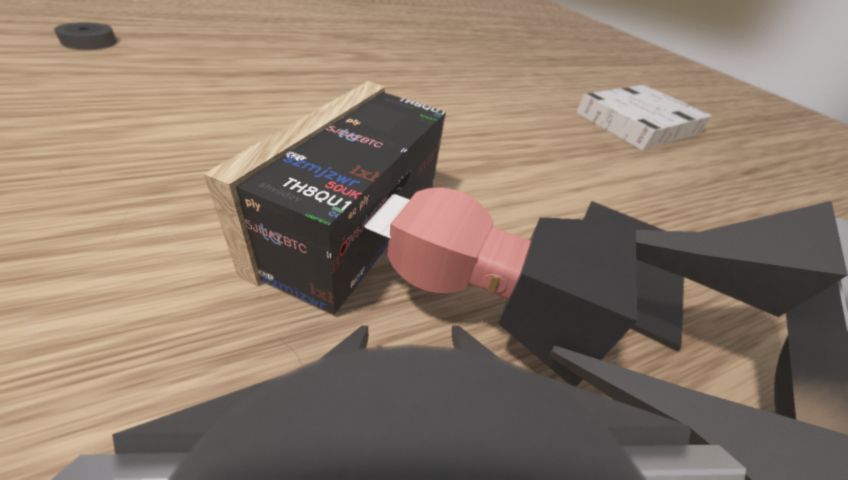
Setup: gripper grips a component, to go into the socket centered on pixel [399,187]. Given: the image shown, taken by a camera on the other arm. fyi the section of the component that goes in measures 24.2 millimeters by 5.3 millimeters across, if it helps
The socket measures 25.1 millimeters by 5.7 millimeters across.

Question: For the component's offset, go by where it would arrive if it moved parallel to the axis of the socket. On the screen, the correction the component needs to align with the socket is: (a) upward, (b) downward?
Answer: (a) upward
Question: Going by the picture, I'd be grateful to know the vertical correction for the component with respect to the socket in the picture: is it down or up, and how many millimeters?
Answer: Up, 14 mm
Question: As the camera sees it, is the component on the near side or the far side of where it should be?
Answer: the near side
